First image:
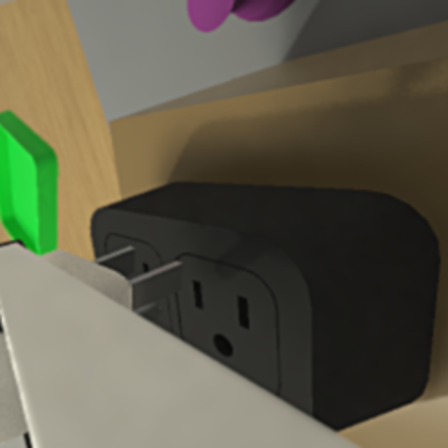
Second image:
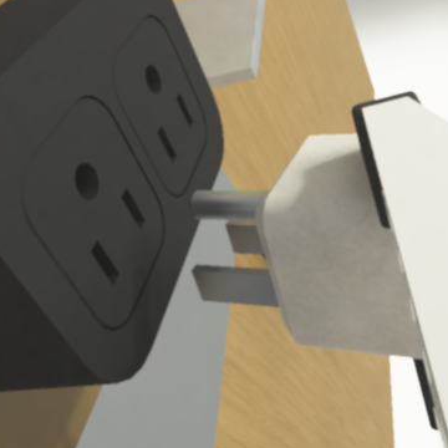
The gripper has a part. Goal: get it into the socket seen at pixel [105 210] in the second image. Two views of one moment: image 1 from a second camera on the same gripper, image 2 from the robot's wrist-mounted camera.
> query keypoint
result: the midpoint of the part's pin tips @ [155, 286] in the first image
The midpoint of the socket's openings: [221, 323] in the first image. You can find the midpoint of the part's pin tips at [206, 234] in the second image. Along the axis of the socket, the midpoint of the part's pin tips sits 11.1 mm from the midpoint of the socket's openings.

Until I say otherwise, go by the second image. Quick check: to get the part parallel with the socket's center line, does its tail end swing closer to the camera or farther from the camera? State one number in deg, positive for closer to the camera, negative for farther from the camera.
-7
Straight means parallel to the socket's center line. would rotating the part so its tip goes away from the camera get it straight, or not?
no
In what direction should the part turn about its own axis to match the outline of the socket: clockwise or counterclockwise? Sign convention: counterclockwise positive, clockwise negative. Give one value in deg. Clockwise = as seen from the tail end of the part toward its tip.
7
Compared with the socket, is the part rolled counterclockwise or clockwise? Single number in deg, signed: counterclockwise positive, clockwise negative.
-7
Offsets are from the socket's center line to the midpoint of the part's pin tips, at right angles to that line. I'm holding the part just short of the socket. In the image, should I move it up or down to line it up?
up
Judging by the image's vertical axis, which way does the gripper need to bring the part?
Up
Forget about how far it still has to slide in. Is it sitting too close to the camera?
No
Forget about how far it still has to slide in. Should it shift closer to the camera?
Yes
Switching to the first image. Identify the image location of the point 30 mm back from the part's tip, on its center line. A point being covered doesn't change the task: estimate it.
[43, 333]
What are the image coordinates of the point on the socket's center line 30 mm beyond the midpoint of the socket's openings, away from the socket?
[99, 368]
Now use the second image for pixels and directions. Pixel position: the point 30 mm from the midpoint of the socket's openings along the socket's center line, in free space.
[287, 180]
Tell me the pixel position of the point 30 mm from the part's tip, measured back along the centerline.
[381, 240]
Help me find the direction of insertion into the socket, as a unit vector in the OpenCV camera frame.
[-0.94, 0.16, 0.29]
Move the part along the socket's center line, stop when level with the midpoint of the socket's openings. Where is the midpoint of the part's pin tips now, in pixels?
[147, 242]
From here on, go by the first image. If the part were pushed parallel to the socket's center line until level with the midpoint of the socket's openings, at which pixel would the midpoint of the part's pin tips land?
[199, 271]
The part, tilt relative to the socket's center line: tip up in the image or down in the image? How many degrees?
Up, 3°
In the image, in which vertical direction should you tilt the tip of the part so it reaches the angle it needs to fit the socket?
Down
